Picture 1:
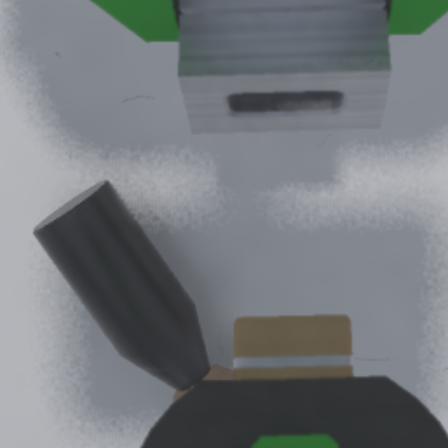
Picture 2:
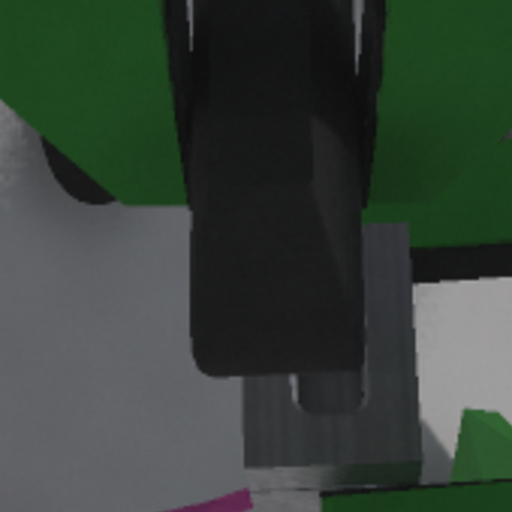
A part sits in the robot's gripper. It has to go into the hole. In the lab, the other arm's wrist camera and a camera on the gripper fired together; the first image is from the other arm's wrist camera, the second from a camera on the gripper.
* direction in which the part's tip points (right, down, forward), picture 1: [-0.02, -0.91, 0.42]
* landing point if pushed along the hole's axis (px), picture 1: (286, 111)
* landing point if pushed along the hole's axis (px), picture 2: (306, 343)
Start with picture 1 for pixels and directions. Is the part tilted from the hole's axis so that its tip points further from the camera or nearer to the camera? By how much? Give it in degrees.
2.5° nearer
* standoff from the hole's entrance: 27.8 mm
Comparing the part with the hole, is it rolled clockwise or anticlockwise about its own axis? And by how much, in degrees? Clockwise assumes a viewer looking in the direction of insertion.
1.2° clockwise
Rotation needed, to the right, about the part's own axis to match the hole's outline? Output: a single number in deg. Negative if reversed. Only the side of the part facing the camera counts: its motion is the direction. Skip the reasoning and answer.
-1.2
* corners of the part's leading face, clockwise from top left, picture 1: (235, 316), (348, 314), (345, 321), (237, 324)
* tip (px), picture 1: (291, 319)
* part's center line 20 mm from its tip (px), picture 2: (277, 137)
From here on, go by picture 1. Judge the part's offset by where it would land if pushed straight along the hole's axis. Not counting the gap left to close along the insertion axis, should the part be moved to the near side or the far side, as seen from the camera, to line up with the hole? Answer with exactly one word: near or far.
near
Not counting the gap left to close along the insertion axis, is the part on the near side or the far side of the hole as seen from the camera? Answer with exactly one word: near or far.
far
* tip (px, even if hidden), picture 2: (297, 238)
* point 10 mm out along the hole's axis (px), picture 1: (287, 176)
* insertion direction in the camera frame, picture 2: [0.06, 0.41, 0.91]
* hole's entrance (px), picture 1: (285, 104)
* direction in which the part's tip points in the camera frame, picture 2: [0.10, 0.41, 0.91]
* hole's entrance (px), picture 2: (328, 342)
